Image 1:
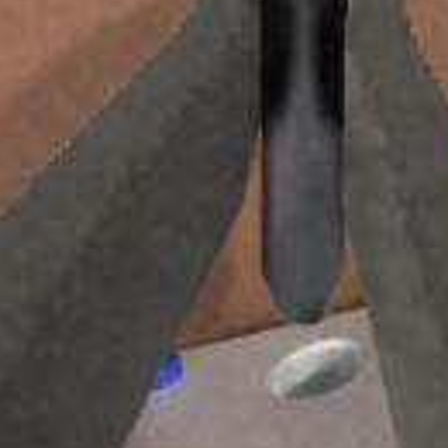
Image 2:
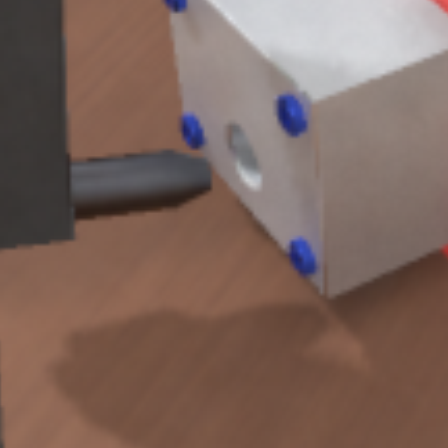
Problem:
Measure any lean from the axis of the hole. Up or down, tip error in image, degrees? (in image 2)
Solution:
Down 14.9°
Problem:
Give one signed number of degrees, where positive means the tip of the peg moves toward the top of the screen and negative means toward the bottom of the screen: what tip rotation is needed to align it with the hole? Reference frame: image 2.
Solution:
14.9
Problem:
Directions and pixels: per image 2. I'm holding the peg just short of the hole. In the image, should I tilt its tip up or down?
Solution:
Up
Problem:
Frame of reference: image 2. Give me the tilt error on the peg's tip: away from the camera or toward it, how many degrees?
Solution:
Toward the camera, 8.4°
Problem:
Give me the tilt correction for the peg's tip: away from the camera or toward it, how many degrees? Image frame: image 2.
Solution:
Away from the camera, 8.4°
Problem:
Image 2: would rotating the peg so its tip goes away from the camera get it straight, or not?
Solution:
yes
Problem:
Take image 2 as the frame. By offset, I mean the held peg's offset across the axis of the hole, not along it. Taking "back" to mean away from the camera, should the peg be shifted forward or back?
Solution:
forward
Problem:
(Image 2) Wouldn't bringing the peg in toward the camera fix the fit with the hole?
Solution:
Yes
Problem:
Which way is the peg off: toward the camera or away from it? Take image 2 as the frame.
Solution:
Away from the camera, 0.7 mm.
